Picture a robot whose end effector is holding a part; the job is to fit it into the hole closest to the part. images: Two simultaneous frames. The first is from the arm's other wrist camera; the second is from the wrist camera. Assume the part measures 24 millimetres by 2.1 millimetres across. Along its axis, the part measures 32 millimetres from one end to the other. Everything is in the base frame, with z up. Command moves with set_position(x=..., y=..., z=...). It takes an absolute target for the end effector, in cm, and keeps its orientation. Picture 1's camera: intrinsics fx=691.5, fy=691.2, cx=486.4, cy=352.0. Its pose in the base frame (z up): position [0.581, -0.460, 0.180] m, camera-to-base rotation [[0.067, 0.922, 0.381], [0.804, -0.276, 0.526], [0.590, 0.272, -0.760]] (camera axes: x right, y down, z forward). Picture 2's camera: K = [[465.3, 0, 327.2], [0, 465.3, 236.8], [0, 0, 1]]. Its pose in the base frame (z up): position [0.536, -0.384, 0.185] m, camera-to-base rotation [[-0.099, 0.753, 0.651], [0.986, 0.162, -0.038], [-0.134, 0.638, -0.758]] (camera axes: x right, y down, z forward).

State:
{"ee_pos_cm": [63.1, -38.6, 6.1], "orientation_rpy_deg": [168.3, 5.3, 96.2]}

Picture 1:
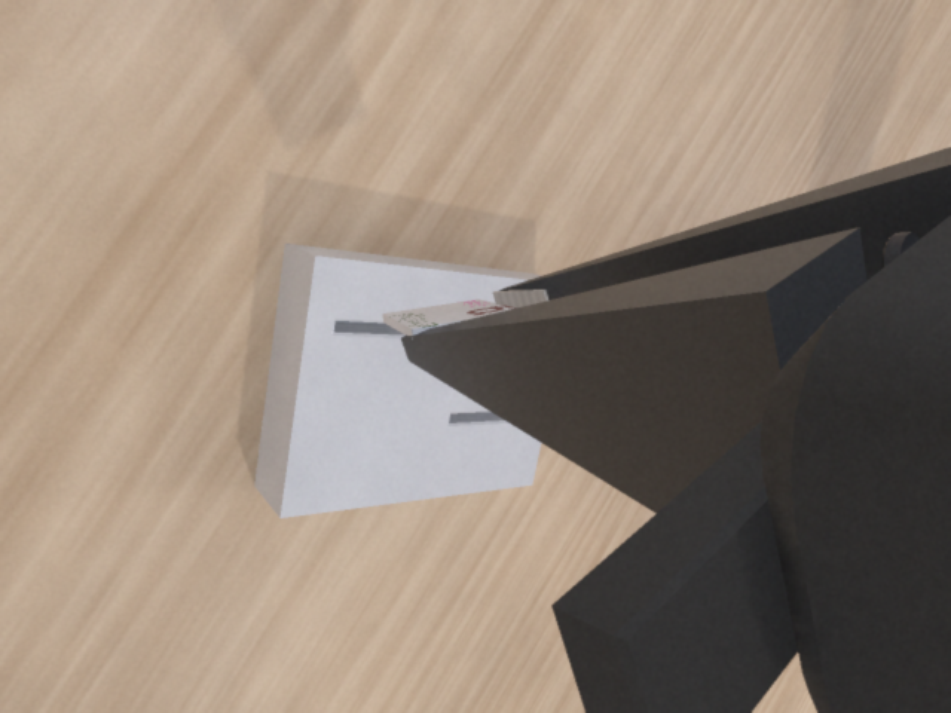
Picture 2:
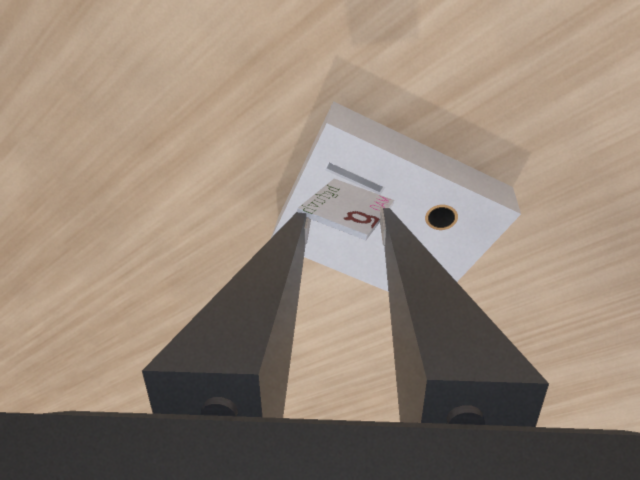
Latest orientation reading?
[168.3, 5.3, 96.2]

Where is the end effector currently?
[63.1, -38.6, 6.1]

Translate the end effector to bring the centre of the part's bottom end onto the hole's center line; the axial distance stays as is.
set_position(x=64.1, y=-39.0, z=6.1)
